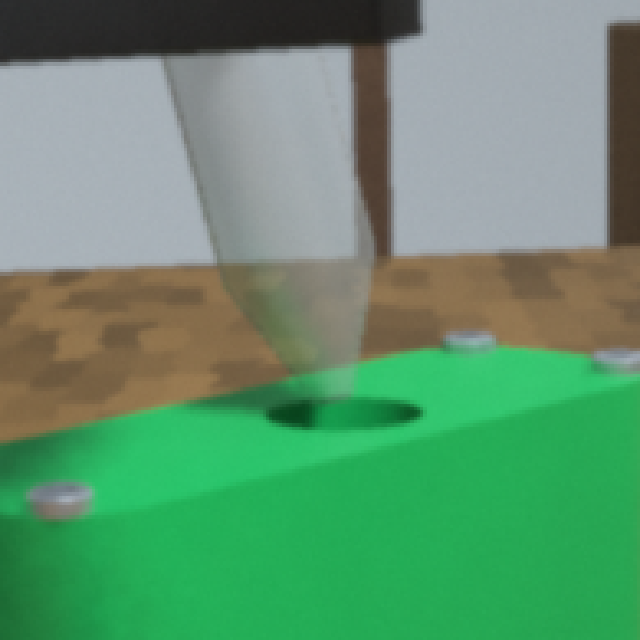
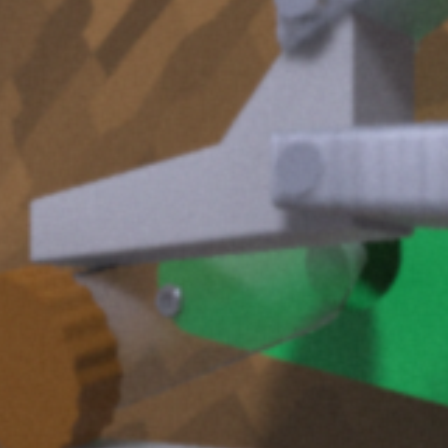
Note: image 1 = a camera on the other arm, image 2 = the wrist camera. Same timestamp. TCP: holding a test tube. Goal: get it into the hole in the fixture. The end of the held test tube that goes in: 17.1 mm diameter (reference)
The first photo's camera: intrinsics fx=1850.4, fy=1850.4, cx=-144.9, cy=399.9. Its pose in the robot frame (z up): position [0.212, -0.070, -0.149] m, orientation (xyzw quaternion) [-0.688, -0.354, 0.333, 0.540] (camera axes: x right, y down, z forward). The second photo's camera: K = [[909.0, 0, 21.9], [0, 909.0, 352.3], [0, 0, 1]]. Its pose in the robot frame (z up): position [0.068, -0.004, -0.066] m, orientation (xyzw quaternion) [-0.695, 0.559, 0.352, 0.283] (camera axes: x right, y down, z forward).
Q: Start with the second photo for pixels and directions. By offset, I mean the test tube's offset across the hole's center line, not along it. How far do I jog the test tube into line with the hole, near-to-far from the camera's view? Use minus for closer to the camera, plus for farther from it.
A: +1.8 mm
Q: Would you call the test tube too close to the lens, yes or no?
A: Yes
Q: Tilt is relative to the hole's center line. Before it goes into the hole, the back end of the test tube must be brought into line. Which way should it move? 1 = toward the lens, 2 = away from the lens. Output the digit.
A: 2
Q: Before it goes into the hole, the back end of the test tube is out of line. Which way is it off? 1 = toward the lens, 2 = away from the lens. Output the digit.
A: 1
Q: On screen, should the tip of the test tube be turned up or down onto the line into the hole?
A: down
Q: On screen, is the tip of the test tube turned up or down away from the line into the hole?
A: up
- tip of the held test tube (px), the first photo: (334, 399)
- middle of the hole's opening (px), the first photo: (343, 413)
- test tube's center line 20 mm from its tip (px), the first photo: (288, 228)
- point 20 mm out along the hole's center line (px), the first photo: (339, 239)
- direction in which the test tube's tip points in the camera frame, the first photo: [0.27, 0.96, 0.04]
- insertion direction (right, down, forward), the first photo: [0.08, 0.98, 0.20]
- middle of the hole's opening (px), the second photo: (351, 256)
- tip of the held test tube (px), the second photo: (354, 254)
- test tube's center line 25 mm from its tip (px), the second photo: (258, 286)
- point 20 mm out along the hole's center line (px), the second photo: (271, 247)
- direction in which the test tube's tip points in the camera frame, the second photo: [0.76, -0.25, 0.60]
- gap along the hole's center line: 2.0 mm
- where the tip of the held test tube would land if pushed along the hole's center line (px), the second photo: (361, 255)
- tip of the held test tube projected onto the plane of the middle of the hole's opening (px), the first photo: (334, 416)
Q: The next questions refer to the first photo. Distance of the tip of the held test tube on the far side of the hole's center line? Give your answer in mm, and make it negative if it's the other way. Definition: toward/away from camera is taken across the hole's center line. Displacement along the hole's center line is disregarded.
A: -1.6
